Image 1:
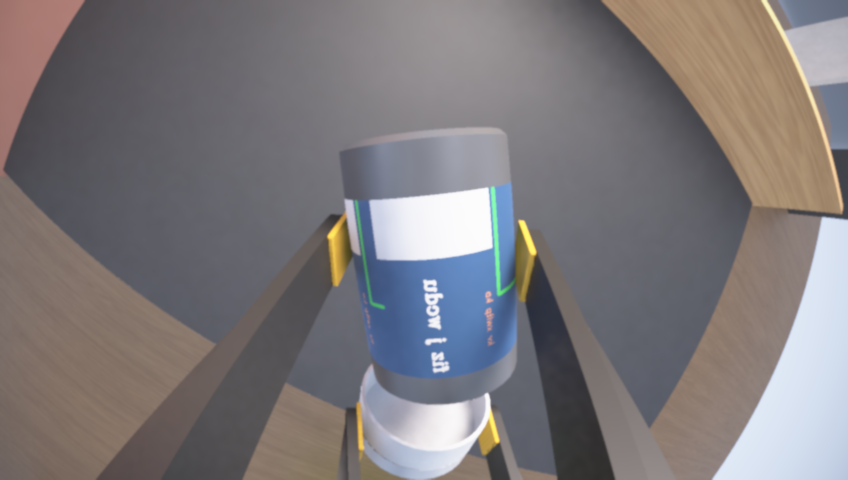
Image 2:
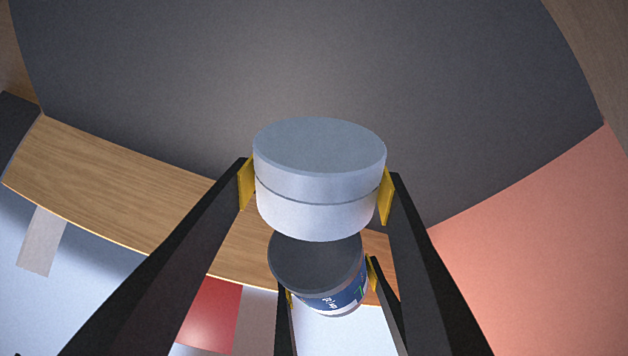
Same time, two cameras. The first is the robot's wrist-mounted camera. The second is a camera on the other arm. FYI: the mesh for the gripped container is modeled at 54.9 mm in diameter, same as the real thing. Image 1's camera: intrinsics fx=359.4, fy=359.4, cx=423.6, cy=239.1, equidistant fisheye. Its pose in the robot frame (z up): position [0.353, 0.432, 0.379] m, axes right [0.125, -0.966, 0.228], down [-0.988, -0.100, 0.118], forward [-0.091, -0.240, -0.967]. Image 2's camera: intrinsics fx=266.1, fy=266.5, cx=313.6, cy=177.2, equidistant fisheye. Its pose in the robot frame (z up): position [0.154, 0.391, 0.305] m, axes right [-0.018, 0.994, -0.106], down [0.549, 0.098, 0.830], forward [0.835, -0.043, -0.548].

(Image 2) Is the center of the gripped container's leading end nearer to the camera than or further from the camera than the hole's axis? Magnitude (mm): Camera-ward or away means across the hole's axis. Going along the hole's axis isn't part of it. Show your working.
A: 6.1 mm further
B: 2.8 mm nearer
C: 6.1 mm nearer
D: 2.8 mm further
Image 2: leading end at (312, 245), hole at (315, 198)
Image 1: leading end at (445, 364), hole at (427, 393)
Let g be the gap along the axis, d the offset away from image 2's camera, and s the offset to the right in image 2
s ≈ 0.0 mm
In image 2 it looks 26.1 mm out along the axis: 0.79 g - 0.61 d = 26.1
In image 1 it looks 13.2 mm out along the axis: 0.62 g + 0.72 d - 0.31 s = 13.2
Solving: g = 28.3 mm, d = -6.1 mm
Final answer: C

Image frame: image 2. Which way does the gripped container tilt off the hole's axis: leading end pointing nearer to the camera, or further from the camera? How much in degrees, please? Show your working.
Leading end at (312, 245)
50 mm back along its center line: (328, 273)
If it were straight, that would be at (308, 293)
The difference has a component of 17.8 px further from the camera
At about 1.15 px/mm, that's 17.8 / 1.15 = 15.5 mm
Its back end leans asin(15.5 / 50) = 18° that way, so its leading end points nearer to the camera
Final answer: 18° nearer

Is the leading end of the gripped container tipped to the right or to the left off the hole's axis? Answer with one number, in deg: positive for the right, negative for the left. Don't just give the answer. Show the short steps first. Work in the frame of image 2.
Leading end at (312, 245)
50 mm back along its center line: (328, 273)
If it were straight, that would be at (308, 293)
The difference has a component of 18.6 px to the right
At about 1.43 px/mm, that's 18.6 / 1.43 = 13.0 mm
Its back end leans asin(13.0 / 50) = 15° that way, so its leading end points to the left
Final answer: -15

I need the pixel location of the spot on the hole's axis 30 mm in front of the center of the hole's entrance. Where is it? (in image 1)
(443, 349)

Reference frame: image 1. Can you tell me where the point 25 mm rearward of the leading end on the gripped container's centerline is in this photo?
(439, 306)

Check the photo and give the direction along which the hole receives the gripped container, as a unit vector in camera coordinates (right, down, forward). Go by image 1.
[-0.21, 0.86, 0.47]

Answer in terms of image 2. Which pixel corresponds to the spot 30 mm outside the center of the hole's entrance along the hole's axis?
(312, 239)

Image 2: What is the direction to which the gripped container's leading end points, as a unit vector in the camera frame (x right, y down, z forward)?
[-0.22, -0.62, -0.75]

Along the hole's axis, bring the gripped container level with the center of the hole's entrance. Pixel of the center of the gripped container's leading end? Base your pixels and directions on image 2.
(315, 206)

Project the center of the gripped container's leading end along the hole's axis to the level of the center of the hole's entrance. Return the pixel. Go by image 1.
(429, 404)

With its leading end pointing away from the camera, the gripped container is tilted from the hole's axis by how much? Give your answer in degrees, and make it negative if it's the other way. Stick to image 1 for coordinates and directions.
-11

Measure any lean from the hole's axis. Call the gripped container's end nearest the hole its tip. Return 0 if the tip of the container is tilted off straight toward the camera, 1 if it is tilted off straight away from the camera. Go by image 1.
0
